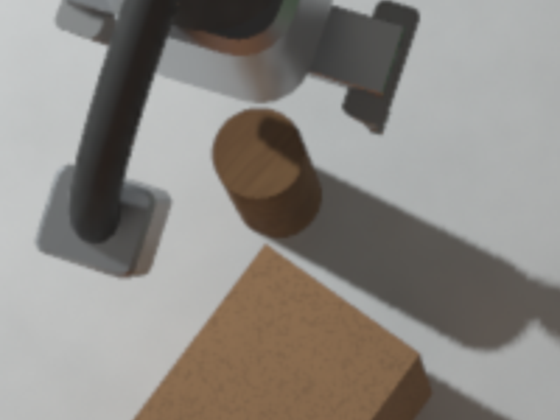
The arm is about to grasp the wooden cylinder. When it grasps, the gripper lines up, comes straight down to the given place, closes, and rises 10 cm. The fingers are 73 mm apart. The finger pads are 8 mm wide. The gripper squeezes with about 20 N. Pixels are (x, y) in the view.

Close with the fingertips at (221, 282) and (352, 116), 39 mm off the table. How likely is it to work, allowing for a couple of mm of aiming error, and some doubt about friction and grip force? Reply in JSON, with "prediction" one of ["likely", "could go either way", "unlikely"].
{"prediction": "could go either way"}
